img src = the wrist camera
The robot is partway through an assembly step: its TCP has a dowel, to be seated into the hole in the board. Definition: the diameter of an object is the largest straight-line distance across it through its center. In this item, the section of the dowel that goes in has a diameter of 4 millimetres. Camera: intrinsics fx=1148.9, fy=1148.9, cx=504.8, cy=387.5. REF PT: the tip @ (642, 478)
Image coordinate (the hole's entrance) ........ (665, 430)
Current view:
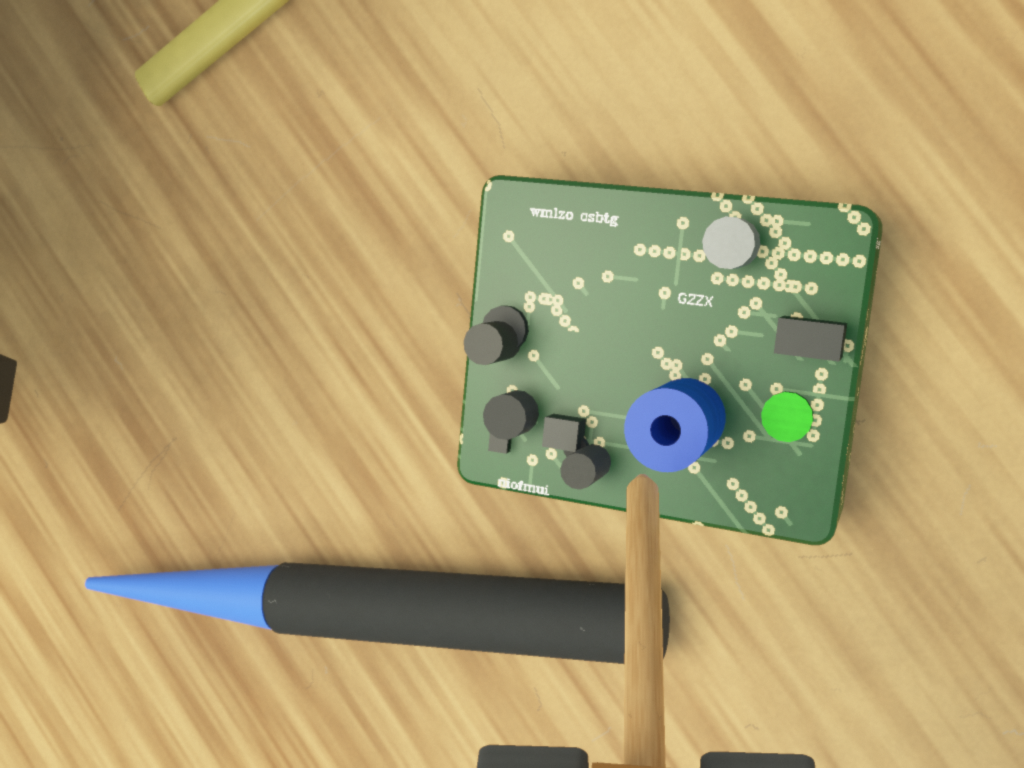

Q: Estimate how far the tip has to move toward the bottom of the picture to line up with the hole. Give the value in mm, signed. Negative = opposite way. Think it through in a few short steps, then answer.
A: Tip at (642, 478), hole at (665, 430)
Gap along the axis ≈ 11.9 mm
Pushed straight in, it lands at (662, 463)
Its miss has a component of 33.0 px toward the bottom of the picture
Scale that way ≈ 7.15 px/mm
Offset = 33.0 / 7.15 = 4.6 mm
Answer: -4.6
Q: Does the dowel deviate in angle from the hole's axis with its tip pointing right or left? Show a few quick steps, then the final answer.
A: Tip at (642, 478)
30 mm back along its center line: (643, 649)
If it were straight, that would be at (575, 531)
The difference has a component of 59.9 px right
At about 9.23 px/mm, that's 59.9 / 9.23 = 6.5 mm
Its back end leans asin(6.5 / 30) = 13° that way, so its tip points left
Answer: left
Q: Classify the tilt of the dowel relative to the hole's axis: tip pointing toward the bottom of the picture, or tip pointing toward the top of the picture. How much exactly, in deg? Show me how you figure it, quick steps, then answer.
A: Tip at (642, 478)
30 mm back along its center line: (643, 649)
If it were straight, that would be at (575, 531)
The difference has a component of 122.8 px toward the bottom of the picture
At about 9.21 px/mm, that's 122.8 / 9.21 = 13.3 mm
Its back end leans asin(13.3 / 30) = 26° that way, so its tip points toward the top of the picture
Answer: up, 26°
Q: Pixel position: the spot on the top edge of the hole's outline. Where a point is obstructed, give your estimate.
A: (665, 414)
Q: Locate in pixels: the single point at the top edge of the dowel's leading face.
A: (642, 473)
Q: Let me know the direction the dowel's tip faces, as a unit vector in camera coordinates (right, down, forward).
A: [0.10, -0.54, 0.83]
